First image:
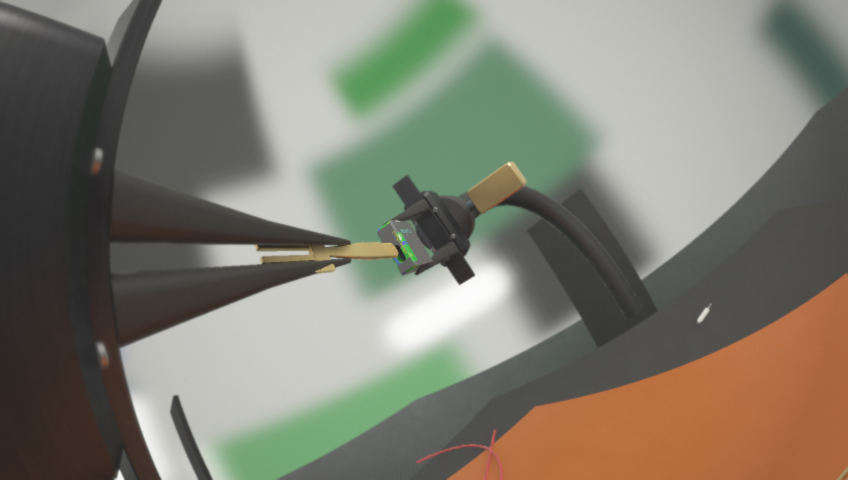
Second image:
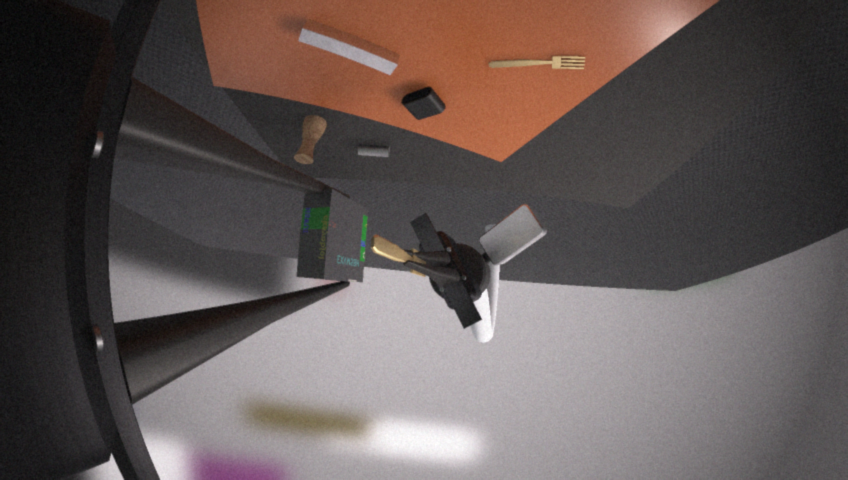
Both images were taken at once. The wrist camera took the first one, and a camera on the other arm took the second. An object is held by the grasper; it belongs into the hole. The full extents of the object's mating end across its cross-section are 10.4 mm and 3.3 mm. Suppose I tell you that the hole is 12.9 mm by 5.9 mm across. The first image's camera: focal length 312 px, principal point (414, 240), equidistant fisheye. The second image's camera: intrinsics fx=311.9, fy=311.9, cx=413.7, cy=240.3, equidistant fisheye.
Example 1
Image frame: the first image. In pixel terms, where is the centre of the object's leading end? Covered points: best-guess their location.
(395, 250)

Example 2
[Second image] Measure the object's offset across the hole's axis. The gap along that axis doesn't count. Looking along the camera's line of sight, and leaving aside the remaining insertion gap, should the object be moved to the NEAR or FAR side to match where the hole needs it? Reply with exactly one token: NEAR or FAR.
FAR

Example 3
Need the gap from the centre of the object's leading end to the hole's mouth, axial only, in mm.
13.1 mm

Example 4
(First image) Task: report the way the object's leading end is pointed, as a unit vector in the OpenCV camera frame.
[0.37, 0.02, 0.93]

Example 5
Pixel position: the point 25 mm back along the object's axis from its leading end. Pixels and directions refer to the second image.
(389, 249)

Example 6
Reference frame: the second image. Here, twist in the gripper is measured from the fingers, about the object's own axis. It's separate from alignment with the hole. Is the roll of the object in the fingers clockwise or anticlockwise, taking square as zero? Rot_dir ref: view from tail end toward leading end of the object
anticlockwise

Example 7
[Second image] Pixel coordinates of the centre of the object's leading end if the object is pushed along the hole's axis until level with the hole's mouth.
(361, 238)

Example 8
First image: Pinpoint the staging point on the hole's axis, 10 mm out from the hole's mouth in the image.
(393, 254)

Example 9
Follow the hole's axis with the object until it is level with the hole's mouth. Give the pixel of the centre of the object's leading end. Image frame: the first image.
(403, 249)

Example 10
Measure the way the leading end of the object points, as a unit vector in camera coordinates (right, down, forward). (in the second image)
[-0.29, -0.20, -0.94]

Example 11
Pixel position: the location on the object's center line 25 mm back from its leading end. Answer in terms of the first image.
(376, 250)

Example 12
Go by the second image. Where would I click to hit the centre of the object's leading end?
(372, 242)

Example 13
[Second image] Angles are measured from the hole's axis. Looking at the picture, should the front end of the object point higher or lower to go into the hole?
lower

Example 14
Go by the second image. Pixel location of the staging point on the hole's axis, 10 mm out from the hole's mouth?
(363, 239)

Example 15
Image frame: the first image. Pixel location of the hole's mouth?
(399, 253)

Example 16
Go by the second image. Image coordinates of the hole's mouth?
(355, 236)

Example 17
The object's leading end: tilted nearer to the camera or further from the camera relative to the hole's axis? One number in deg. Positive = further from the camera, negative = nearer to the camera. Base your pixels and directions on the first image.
-1

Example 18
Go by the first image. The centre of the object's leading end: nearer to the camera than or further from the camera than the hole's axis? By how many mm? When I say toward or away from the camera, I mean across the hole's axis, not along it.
nearer, 3.3 mm

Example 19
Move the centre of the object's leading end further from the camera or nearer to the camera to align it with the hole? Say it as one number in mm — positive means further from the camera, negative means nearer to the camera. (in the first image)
+3.3
